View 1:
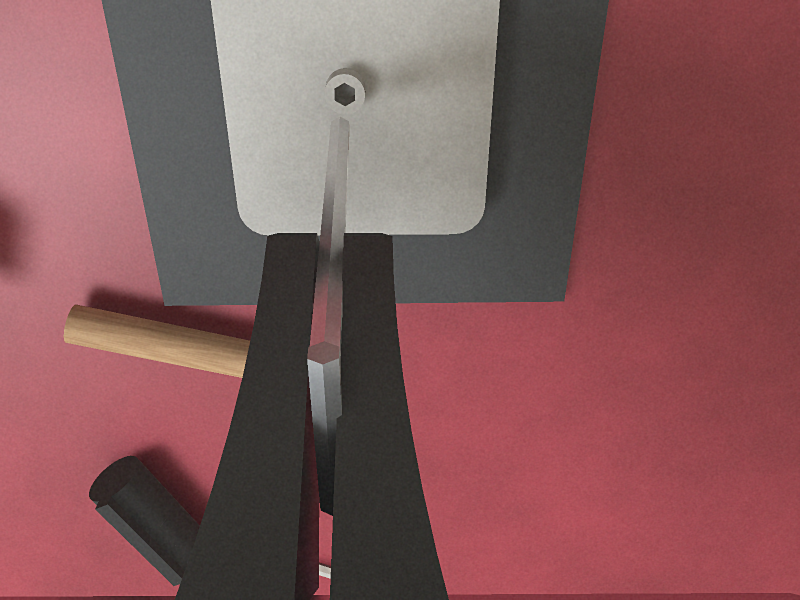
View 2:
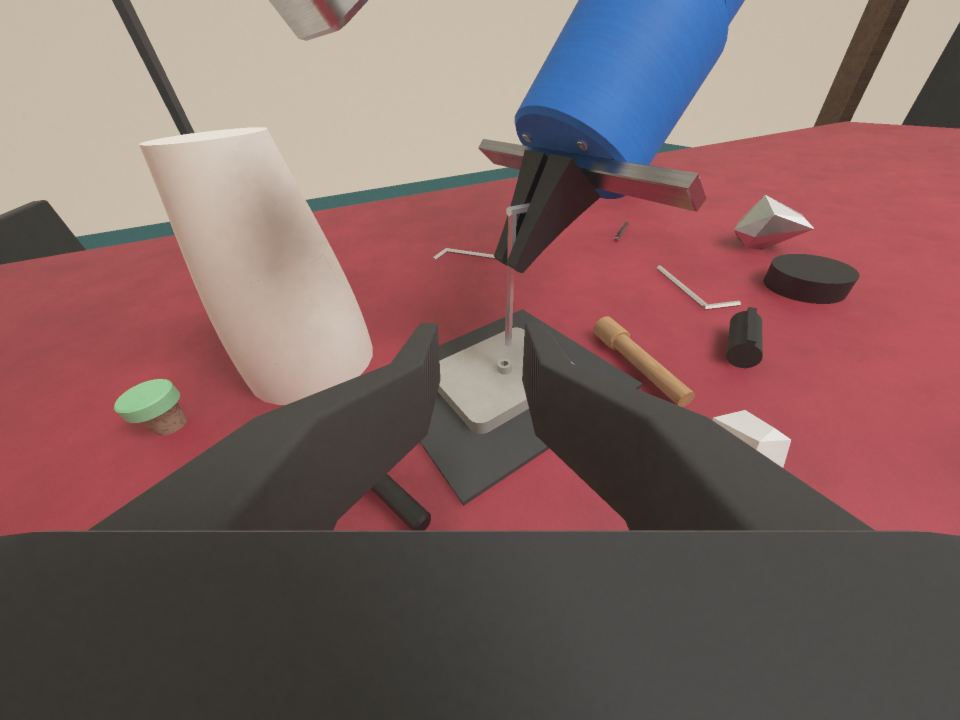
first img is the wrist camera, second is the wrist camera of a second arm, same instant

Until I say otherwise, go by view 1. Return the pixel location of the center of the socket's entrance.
(344, 94)
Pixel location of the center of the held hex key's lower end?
(340, 125)
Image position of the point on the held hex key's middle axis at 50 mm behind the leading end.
(331, 265)
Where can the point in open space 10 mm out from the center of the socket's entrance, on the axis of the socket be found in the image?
(342, 108)
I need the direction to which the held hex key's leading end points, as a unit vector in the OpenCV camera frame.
[-0.04, -0.59, 0.81]
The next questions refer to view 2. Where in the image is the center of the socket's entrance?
(504, 363)
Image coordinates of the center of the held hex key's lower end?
(508, 344)
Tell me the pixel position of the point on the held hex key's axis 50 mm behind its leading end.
(511, 257)
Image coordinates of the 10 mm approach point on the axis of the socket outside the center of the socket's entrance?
(504, 349)
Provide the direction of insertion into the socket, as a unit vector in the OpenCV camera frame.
[0.07, 0.78, 0.63]
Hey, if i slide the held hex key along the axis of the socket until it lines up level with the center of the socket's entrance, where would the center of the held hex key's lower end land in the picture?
(508, 361)
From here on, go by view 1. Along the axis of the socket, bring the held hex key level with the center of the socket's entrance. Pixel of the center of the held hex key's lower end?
(343, 107)
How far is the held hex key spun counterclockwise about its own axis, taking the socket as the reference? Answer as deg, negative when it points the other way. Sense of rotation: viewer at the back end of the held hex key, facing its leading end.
0
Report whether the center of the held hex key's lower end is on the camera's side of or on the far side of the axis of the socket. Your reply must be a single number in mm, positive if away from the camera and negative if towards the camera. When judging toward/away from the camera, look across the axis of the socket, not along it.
3
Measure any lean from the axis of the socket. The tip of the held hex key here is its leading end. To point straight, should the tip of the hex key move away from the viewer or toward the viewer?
away
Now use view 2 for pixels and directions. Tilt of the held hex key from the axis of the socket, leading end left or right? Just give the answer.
left
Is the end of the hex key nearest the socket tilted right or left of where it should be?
left
